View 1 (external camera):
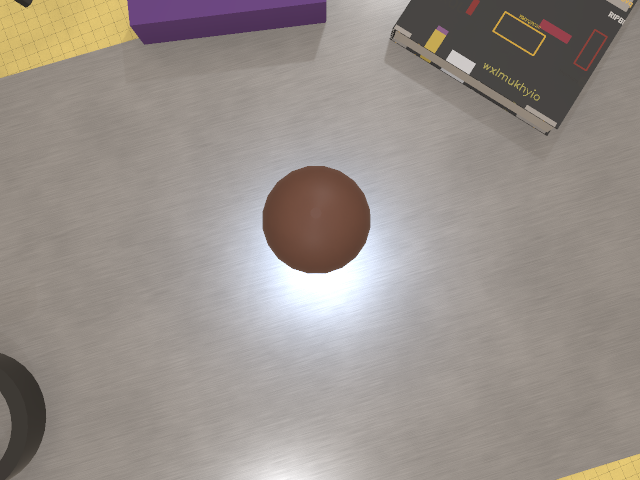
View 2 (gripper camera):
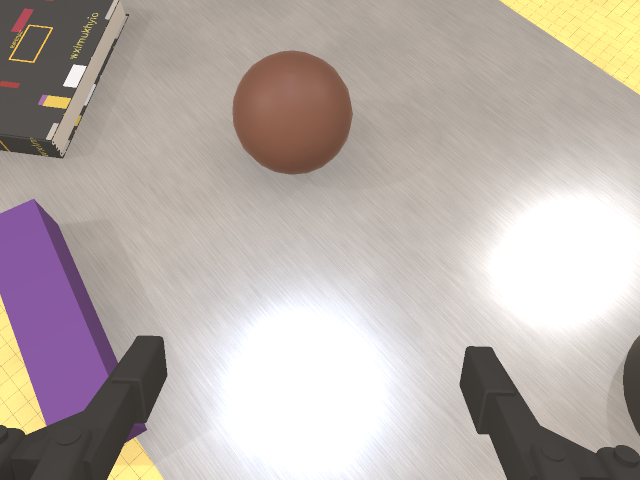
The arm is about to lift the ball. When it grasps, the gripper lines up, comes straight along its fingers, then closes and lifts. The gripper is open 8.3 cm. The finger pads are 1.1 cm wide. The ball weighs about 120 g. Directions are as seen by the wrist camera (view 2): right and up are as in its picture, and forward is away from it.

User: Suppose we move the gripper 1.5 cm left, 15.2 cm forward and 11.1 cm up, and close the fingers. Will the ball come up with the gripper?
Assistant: Yes
